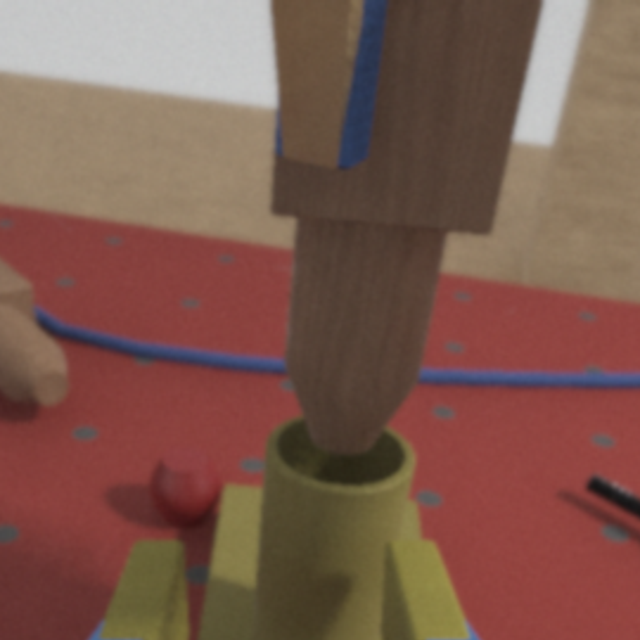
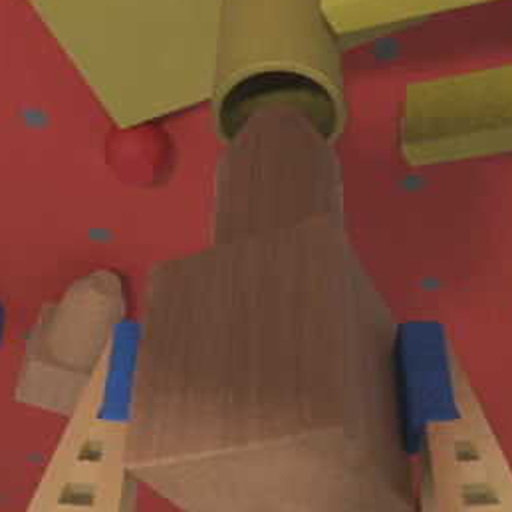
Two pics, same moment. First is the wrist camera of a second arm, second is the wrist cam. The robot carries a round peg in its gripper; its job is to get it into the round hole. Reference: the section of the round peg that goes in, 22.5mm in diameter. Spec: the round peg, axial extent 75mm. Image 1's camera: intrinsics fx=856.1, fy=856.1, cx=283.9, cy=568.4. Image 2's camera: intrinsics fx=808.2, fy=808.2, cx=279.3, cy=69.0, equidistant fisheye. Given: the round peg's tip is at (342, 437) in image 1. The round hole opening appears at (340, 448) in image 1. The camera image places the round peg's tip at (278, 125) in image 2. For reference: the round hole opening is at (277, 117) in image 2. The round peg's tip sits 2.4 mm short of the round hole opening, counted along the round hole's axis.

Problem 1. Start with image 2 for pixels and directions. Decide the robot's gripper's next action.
It's lined up and straight, so push it straight in.
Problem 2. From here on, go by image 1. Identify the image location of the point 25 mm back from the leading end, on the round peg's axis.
(361, 299)
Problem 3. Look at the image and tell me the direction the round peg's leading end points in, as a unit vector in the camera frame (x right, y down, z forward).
[-0.08, 0.77, 0.64]
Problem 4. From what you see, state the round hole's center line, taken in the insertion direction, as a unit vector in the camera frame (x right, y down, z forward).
[-0.08, 0.77, 0.64]
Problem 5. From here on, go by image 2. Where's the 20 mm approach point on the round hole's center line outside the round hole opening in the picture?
(277, 190)
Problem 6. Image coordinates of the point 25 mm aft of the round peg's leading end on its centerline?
(278, 220)
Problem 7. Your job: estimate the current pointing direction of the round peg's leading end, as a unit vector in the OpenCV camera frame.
[0.00, -0.59, 0.80]
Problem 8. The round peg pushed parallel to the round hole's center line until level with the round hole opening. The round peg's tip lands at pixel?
(278, 117)
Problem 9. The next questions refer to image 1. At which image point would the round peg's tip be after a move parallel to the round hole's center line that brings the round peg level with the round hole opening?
(340, 449)
